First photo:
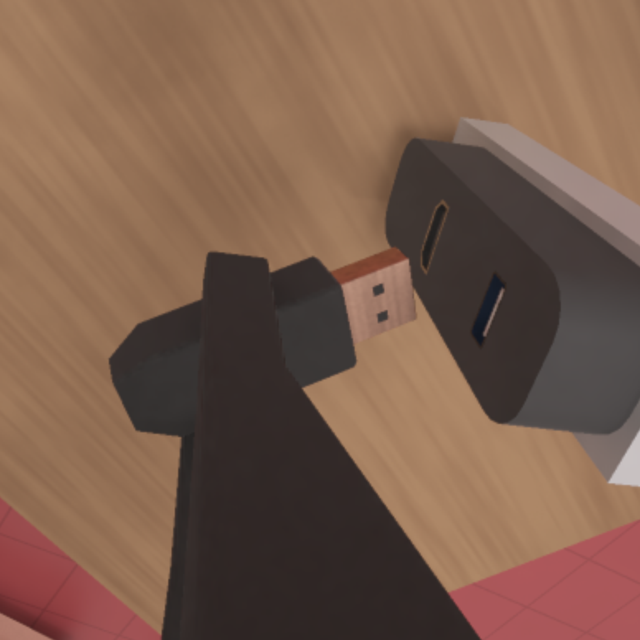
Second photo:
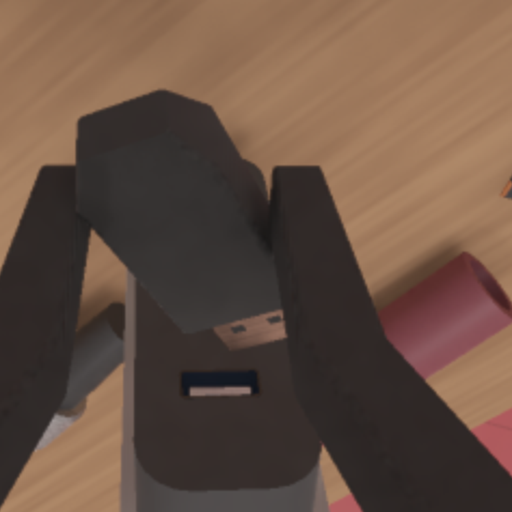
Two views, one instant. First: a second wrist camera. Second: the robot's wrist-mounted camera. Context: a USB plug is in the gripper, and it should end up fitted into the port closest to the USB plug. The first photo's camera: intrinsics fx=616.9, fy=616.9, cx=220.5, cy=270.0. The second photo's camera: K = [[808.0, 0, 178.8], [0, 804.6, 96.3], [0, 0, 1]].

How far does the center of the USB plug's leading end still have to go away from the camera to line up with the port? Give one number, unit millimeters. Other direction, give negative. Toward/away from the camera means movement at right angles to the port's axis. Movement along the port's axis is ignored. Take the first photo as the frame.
7.5
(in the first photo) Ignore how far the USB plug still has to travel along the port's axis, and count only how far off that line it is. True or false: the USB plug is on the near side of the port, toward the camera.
True
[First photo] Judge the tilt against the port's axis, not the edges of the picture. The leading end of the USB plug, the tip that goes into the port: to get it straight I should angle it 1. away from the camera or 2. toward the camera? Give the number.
2
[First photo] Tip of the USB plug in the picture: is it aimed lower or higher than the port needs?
higher
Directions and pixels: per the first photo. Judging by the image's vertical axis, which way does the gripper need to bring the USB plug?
Down
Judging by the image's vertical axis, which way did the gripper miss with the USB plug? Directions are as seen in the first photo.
Up
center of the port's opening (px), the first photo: (487, 310)
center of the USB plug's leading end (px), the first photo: (406, 283)
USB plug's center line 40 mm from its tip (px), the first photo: (169, 376)
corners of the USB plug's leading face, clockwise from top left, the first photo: (395, 245), (410, 258), (417, 319), (403, 305)
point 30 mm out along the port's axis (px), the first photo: (317, 289)
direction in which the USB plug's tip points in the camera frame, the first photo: [0.93, -0.36, 0.08]
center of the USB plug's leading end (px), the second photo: (267, 328)
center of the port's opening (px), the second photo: (220, 383)
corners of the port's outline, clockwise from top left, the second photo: (181, 372), (256, 370), (259, 394), (182, 396)
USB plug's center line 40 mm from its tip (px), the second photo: (151, 166)
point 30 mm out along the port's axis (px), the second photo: (225, 238)
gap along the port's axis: 17.6 mm
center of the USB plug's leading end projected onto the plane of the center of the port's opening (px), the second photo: (261, 410)
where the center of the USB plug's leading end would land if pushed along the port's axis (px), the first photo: (513, 296)
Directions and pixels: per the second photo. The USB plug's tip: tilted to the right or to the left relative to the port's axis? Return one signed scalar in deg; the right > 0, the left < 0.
21
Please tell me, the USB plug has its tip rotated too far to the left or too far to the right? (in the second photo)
Too far to the right.
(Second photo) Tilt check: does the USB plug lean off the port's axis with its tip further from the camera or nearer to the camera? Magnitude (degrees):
further, 18 degrees
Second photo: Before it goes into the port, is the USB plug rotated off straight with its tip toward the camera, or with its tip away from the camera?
It's rotated with its tip away from the camera.
